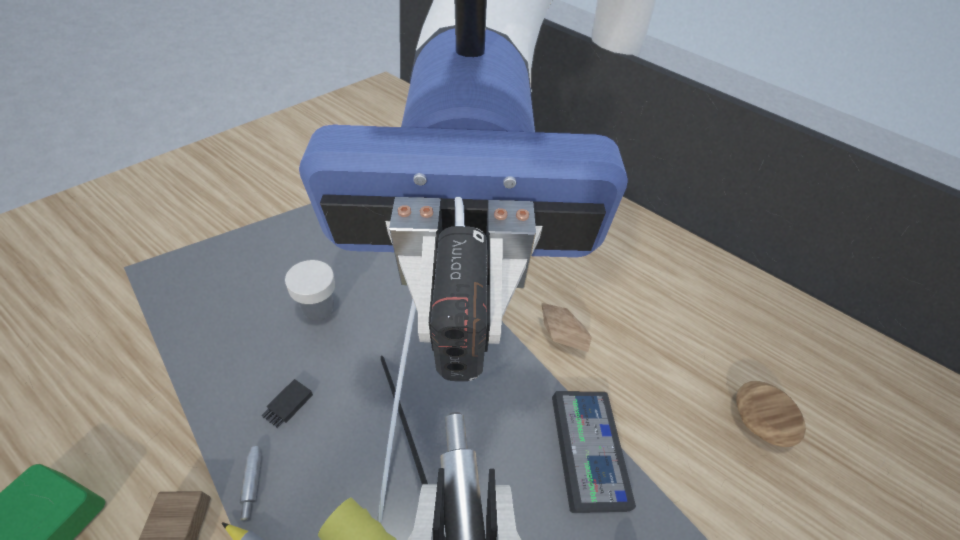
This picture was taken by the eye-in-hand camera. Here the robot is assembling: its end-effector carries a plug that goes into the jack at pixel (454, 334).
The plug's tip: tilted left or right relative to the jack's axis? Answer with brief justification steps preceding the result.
Tip at (454, 414)
20 mm back along its center line: (461, 491)
If it were straight, that would be at (450, 492)
The difference has a component of 10.7 px right
At about 3.86 px/mm, that's 10.7 / 3.86 = 2.8 mm
Its back end leans asin(2.8 / 20) = 8° that way, so its tip points left
=> left
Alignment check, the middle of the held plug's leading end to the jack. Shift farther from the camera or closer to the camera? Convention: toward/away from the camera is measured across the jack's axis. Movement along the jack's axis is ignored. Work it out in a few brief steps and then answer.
Tip at (454, 414), jack at (454, 334)
Gap along the axis ≈ 20.5 mm
Pushed straight in, it lands at (457, 349)
Its miss has a component of 15.4 px farther from the camera
Scale that way ≈ 1.5 px/mm
Offset = 15.4 / 1.5 = 10.3 mm
=> closer
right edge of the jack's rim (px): (464, 334)
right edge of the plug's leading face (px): (460, 413)
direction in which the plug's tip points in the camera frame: [-0.14, -0.79, 0.59]
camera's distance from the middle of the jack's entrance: 12.4 cm
